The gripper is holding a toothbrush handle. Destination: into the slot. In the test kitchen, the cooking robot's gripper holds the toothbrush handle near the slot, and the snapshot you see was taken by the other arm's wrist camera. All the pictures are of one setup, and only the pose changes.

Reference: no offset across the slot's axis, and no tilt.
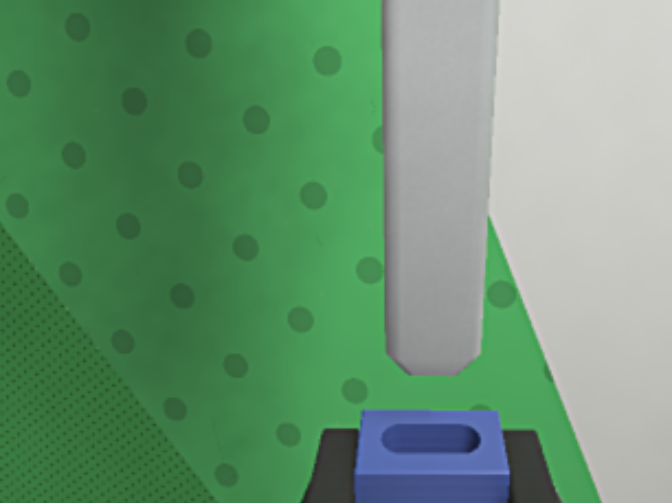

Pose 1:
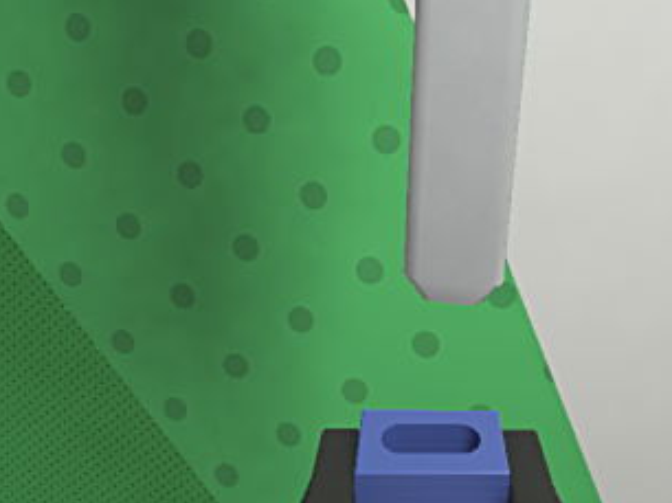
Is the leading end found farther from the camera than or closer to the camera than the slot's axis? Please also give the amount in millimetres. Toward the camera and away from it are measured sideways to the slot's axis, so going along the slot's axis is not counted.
0 mm
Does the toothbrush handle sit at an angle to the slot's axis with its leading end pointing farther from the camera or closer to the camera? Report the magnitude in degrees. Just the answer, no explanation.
Closer, 4°
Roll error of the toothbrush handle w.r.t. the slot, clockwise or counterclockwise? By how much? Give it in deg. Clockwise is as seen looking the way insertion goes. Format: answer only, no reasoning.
Clockwise, 9°
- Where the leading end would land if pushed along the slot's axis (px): (446, 438)
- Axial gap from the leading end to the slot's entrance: 28 mm

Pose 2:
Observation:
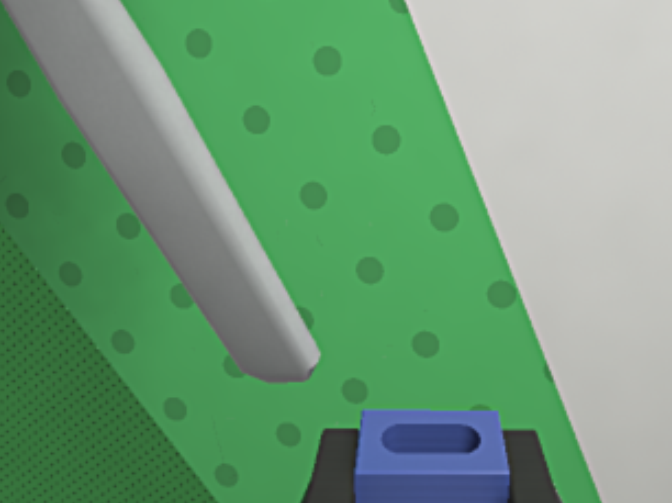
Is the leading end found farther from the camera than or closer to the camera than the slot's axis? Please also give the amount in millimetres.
Farther, 8 mm
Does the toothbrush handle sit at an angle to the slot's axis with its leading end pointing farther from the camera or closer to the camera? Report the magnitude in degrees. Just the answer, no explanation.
Farther, 10°
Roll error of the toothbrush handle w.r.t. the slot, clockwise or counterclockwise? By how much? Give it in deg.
Clockwise, 14°
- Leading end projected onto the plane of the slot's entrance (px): (291, 417)
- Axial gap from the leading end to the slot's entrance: 9 mm

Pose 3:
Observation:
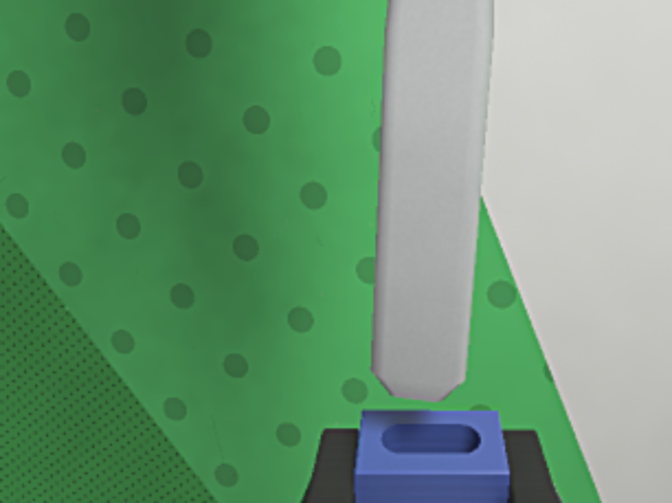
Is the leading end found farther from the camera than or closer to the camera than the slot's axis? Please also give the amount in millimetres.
Closer, 2 mm
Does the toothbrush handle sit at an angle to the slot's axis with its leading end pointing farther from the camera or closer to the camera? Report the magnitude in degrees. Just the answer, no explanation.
Closer, 7°
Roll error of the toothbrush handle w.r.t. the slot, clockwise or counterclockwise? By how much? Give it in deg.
Clockwise, 8°
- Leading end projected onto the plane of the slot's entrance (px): (415, 446)
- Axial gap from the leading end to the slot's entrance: 11 mm

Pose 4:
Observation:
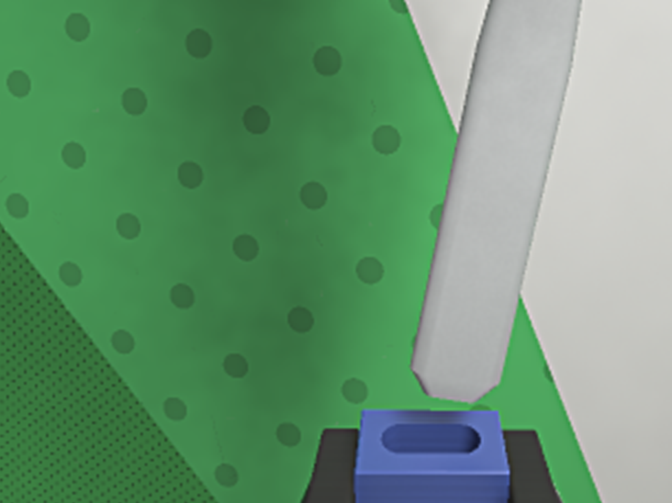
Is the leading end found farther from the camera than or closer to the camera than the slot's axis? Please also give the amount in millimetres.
Farther, 1 mm
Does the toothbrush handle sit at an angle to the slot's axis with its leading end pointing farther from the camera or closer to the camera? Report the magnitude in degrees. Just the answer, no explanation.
Closer, 14°
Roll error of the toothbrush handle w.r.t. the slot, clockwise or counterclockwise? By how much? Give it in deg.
Counterclockwise, 3°
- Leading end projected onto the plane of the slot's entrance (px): (448, 435)
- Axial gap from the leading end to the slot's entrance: 9 mm

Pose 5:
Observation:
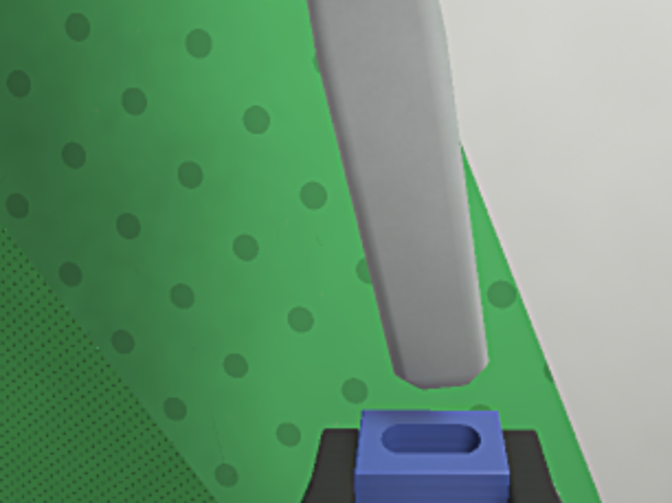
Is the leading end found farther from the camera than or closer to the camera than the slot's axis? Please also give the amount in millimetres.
0 mm
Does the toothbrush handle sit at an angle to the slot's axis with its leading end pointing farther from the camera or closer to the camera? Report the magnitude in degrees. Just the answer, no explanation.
Farther, 11°
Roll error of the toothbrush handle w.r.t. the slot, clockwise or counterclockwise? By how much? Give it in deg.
Clockwise, 1°
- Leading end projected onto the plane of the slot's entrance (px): (441, 440)
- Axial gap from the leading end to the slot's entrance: 13 mm

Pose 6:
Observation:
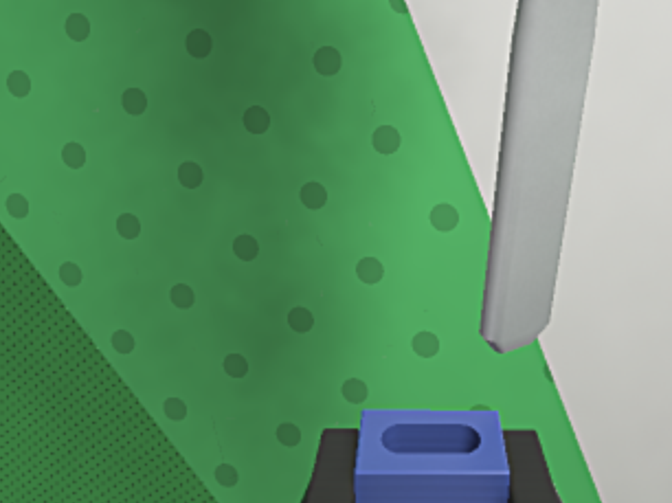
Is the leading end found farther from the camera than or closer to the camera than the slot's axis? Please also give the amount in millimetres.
Farther, 17 mm
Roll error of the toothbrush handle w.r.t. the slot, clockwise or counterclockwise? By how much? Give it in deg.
Counterclockwise, 32°
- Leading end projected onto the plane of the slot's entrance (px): (509, 382)
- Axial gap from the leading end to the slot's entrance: 9 mm

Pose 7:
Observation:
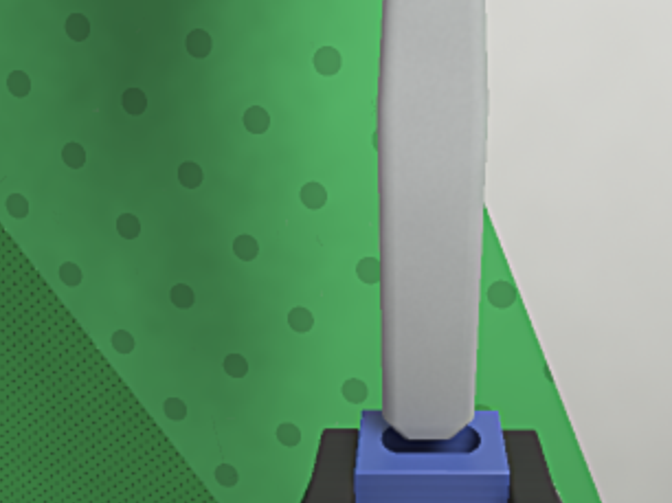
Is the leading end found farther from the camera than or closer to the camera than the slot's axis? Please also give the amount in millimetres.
0 mm
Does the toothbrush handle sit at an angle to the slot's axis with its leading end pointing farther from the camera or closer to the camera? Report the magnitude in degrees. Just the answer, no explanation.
0°
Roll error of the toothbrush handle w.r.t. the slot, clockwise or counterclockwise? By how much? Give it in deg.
0°
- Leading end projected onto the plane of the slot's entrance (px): (427, 438)
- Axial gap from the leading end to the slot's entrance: 1 mm
